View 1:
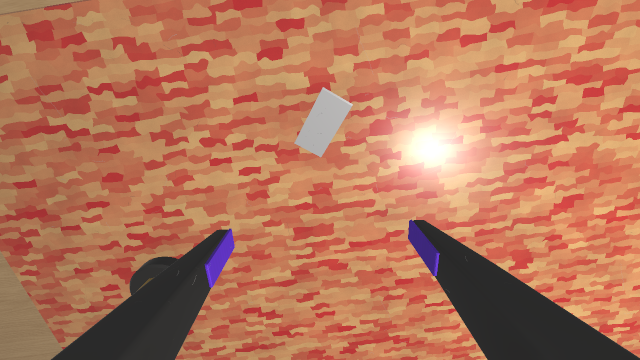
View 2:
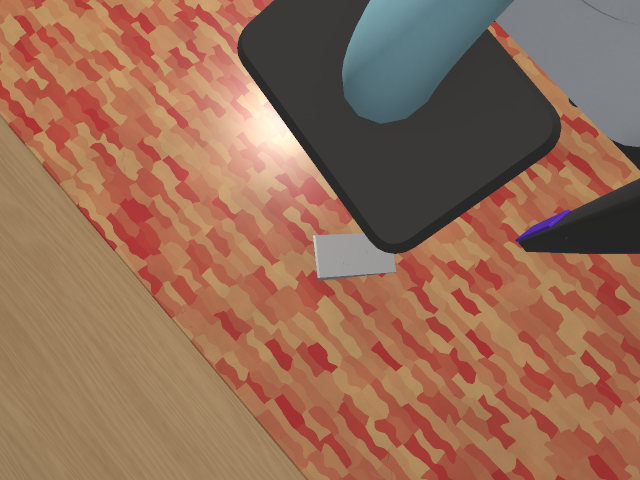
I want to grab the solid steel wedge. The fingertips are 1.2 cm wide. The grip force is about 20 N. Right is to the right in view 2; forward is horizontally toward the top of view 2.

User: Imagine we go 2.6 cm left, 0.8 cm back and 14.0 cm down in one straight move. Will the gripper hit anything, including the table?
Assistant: No
